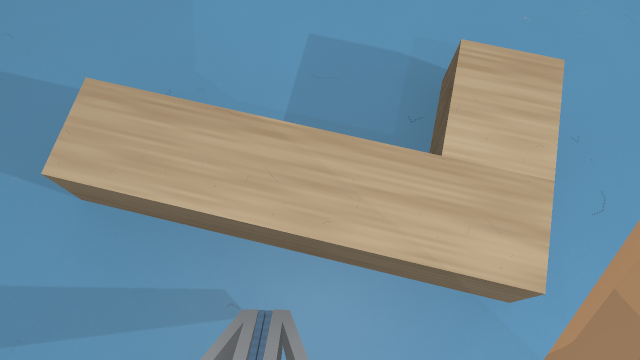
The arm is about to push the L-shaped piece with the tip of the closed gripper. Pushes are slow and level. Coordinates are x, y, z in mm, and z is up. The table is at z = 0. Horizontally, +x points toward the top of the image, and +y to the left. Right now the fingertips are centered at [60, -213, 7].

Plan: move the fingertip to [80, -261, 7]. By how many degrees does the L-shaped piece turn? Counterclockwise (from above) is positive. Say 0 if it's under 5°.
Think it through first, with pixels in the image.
The push goes from [266, 319] to [464, 237].
In the image, it goes mostly right.
The center of mass is at [344, 175]. Projected to the push's height, it's at [343, 179].
The push's line passes below the center of mass.
Pushing right, below the center of mass, turns it counterclockwise.
Answer: 12
